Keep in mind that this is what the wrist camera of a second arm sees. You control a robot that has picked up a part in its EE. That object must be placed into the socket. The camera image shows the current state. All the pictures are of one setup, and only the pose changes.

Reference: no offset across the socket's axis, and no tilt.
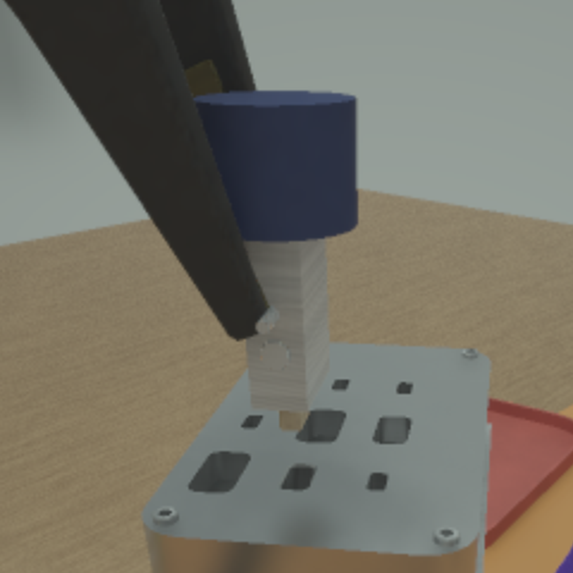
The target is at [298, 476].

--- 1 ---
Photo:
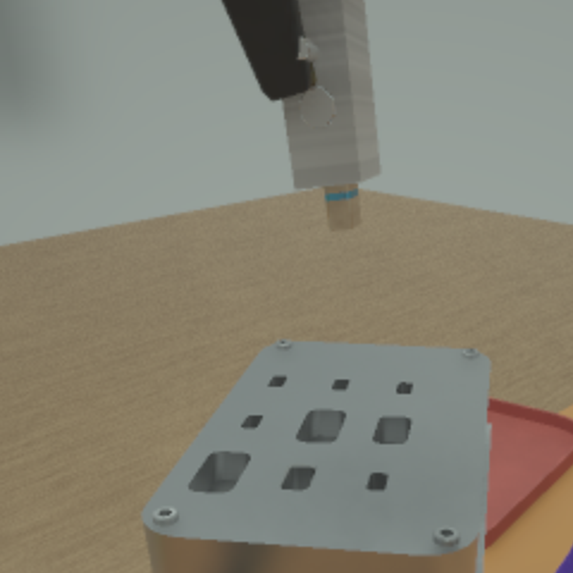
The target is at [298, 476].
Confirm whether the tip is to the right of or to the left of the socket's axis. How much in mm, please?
right, 10 mm

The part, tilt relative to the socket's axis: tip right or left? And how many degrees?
right, 5.7 deg

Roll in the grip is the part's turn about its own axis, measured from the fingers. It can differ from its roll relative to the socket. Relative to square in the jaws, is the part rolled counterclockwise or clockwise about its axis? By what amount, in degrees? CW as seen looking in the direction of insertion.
counterclockwise, 1.3 deg

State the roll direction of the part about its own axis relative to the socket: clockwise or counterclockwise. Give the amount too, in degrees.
0.0 deg

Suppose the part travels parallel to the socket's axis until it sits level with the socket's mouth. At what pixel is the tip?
[351, 485]

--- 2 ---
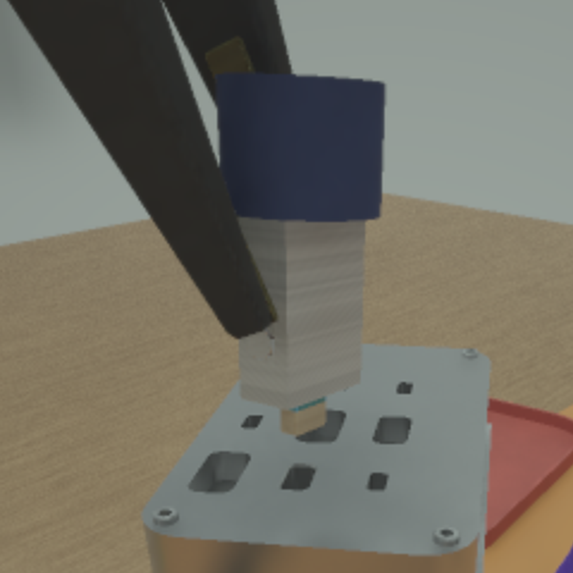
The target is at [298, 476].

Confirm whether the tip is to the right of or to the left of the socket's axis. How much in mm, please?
right, 1 mm

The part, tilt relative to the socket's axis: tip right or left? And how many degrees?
left, 2.7 deg

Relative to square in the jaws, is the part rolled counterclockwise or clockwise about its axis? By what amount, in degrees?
clockwise, 16.0 deg

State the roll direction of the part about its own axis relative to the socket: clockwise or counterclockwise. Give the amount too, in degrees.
clockwise, 24.8 deg

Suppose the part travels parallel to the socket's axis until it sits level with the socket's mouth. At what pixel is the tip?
[307, 499]

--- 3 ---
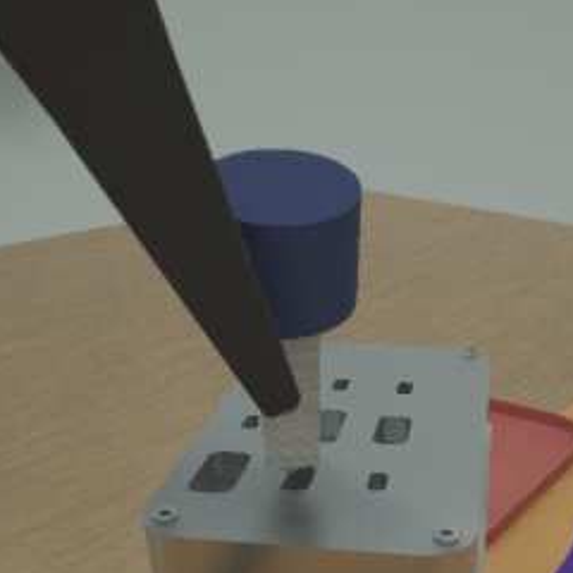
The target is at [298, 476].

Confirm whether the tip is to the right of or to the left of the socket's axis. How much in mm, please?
left, 2 mm

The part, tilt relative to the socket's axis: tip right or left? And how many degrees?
left, 1.6 deg

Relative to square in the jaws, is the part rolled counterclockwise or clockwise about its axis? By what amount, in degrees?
clockwise, 2.5 deg

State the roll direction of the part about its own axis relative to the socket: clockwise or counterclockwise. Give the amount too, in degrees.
counterclockwise, 17.8 deg

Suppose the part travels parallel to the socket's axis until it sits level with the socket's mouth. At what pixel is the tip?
[288, 470]

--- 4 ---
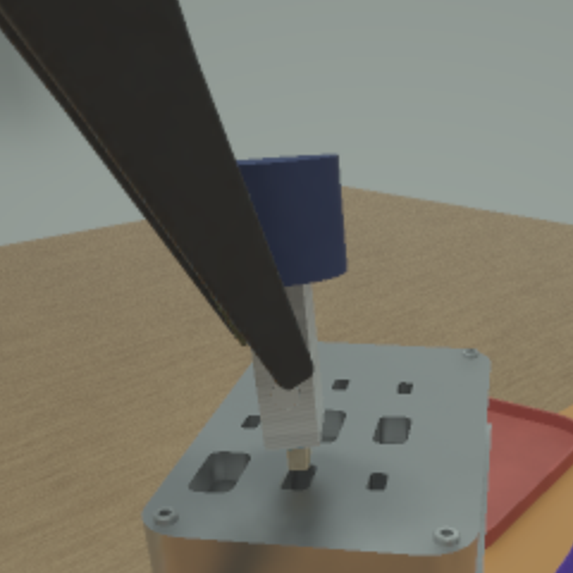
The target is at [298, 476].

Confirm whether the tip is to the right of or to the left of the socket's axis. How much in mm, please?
right, 1 mm

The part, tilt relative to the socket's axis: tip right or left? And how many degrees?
right, 3.3 deg

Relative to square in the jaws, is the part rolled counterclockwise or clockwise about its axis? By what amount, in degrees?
clockwise, 21.2 deg

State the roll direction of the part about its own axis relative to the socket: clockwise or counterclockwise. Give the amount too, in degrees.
counterclockwise, 9.0 deg

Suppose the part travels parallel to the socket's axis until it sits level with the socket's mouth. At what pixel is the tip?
[300, 473]

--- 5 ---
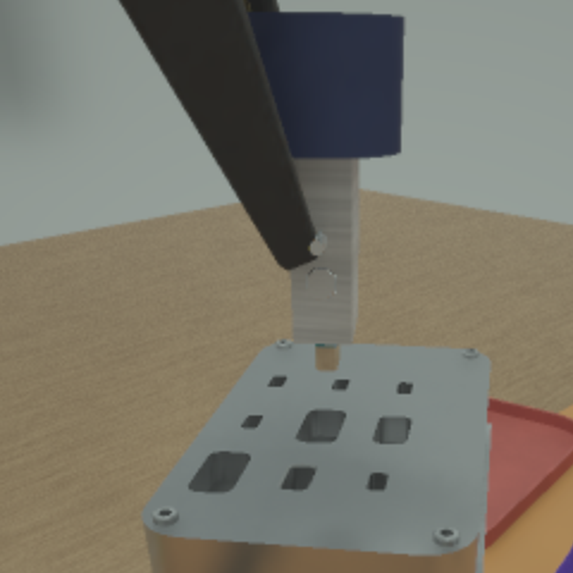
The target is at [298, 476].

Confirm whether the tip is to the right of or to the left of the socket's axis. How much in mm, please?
right, 7 mm

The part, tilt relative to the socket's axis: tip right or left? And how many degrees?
left, 1.0 deg

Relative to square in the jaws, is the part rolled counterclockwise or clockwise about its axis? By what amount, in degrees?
0.0 deg

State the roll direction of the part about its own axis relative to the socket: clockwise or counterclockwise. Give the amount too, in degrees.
counterclockwise, 5.9 deg

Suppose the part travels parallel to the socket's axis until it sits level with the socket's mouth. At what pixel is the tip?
[332, 470]

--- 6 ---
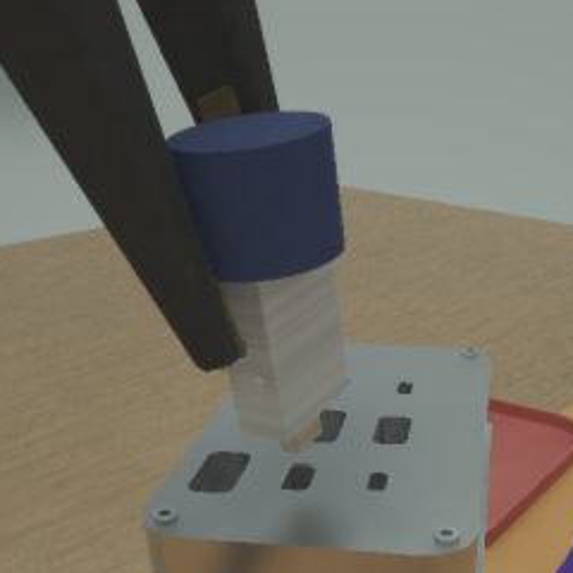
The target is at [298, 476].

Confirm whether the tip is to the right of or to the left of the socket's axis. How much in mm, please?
right, 1 mm

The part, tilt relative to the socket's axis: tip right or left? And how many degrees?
right, 5.9 deg

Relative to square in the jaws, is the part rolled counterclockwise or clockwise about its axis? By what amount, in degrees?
clockwise, 8.7 deg

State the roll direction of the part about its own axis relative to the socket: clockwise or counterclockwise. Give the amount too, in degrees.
clockwise, 21.6 deg

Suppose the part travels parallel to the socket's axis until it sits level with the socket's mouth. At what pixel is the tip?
[304, 480]

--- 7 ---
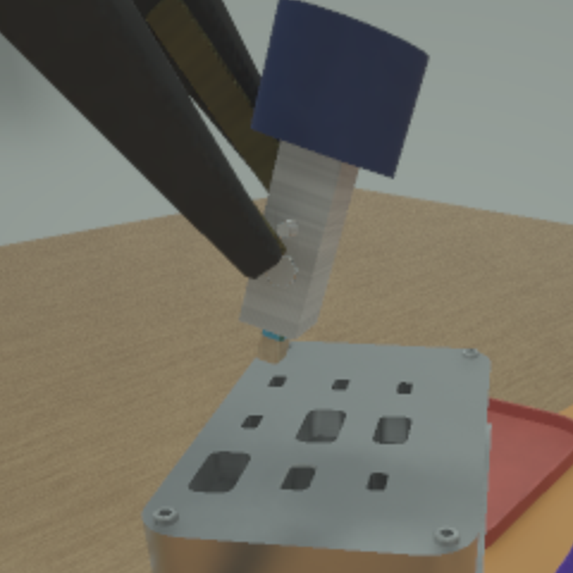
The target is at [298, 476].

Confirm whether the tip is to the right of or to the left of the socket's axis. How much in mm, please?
left, 4 mm

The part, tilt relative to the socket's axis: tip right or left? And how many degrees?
left, 18.3 deg

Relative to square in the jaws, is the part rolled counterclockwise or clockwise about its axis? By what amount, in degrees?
clockwise, 4.2 deg

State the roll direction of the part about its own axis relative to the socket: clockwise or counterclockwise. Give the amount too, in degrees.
0.0 deg

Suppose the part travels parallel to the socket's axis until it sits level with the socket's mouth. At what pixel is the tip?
[279, 469]
